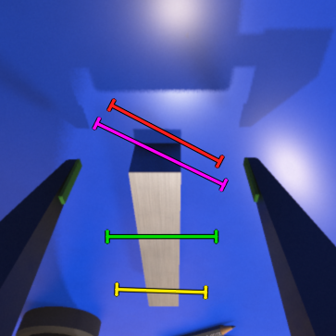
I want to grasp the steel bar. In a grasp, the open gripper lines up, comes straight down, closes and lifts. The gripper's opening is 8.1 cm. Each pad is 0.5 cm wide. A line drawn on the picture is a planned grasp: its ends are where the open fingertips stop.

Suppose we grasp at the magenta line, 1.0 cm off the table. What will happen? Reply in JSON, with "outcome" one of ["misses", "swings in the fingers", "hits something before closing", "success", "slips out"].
{"outcome": "slips out"}
